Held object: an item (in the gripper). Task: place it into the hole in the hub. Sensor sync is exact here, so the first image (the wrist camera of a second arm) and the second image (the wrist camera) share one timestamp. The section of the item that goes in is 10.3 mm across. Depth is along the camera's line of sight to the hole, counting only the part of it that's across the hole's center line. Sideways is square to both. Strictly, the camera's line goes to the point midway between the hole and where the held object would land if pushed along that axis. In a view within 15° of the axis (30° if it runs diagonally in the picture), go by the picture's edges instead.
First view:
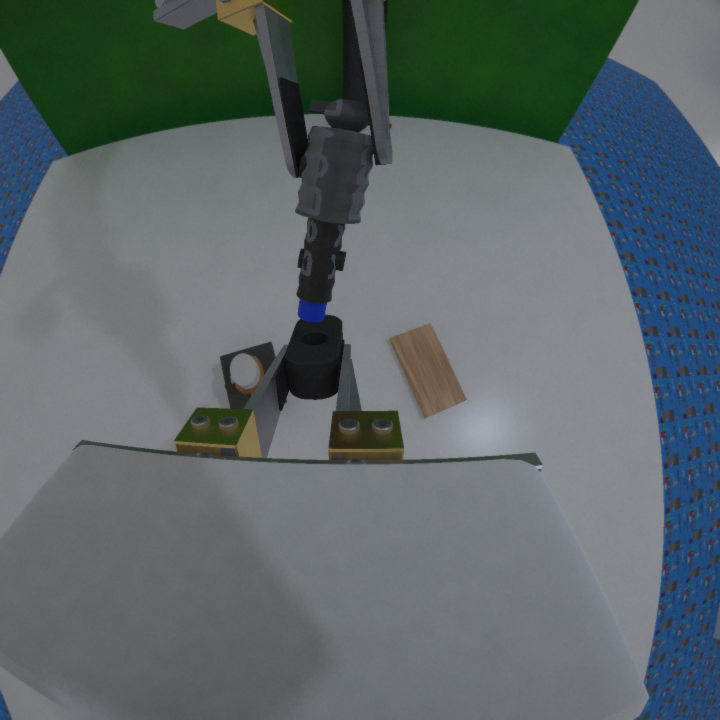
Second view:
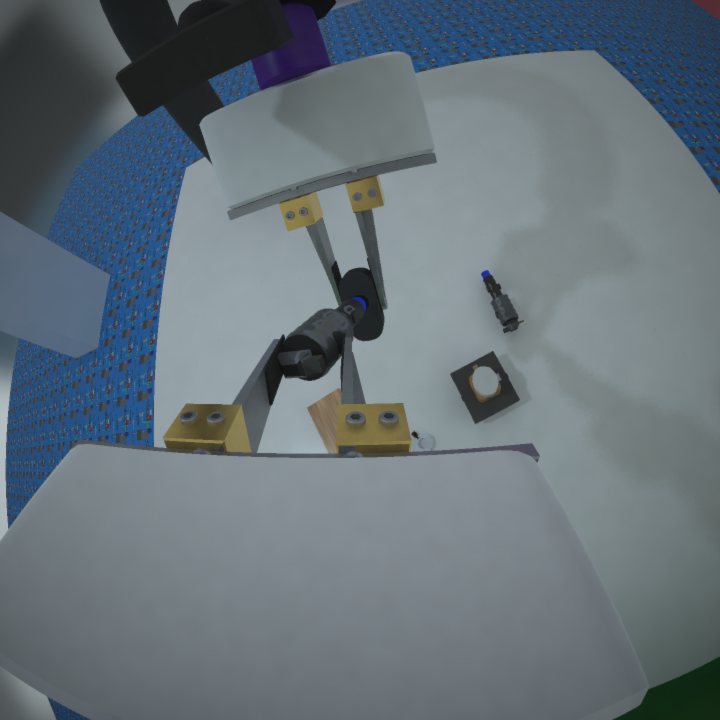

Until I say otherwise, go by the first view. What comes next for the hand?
Tilt the item's tail end 11° left and 3° farther from the camera, pivoting on its leading end. Shift the item 0.9 mm right and 2.1 mm farther from the camera. Then push it straight in.
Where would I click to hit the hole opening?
(314, 338)
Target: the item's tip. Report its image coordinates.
(310, 316)
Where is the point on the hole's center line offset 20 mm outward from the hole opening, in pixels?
(311, 291)
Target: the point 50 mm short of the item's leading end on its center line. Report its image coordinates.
(334, 183)
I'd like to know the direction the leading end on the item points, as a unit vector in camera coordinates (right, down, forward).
[-0.20, 0.83, 0.52]
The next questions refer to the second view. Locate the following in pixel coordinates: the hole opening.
(359, 303)
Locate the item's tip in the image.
(357, 305)
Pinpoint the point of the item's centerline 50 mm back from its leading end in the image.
(321, 340)
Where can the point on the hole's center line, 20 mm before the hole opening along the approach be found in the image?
(355, 314)
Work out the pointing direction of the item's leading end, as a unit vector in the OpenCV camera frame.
[0.32, -0.44, 0.84]
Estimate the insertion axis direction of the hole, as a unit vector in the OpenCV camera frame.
[0.12, -0.44, 0.89]
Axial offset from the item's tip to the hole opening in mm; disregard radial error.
10.7 mm
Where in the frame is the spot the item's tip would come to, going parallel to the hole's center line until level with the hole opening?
(360, 299)
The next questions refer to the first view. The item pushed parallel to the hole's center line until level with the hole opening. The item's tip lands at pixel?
(312, 341)
